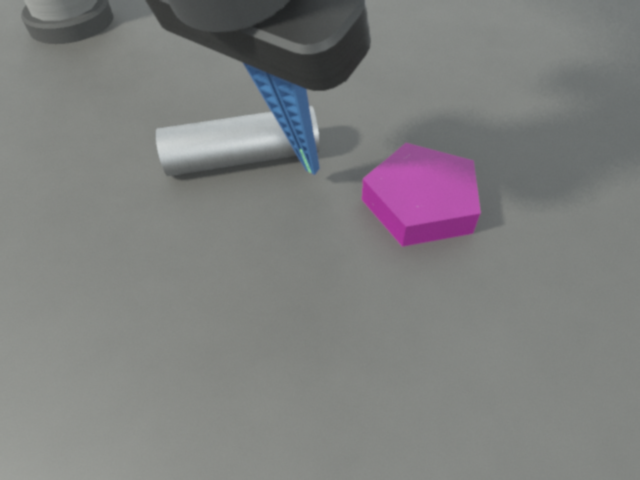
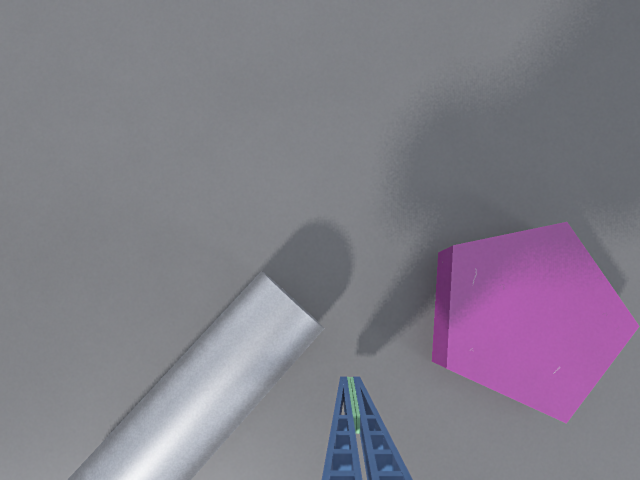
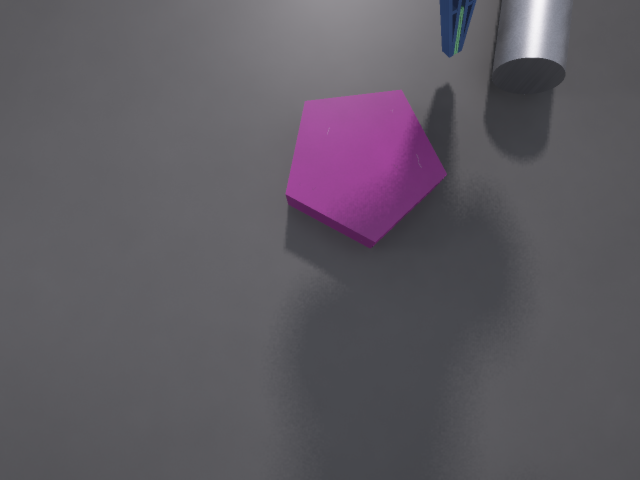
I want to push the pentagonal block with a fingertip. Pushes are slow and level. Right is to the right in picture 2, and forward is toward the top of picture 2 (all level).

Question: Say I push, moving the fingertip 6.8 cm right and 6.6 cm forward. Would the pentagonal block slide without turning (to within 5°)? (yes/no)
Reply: no

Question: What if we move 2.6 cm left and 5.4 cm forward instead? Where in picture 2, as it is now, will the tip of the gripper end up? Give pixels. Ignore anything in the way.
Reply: (288, 254)

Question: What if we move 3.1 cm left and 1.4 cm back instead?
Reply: (275, 419)

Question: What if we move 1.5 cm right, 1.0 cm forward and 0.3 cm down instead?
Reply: (384, 357)

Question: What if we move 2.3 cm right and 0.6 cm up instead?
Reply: (408, 386)
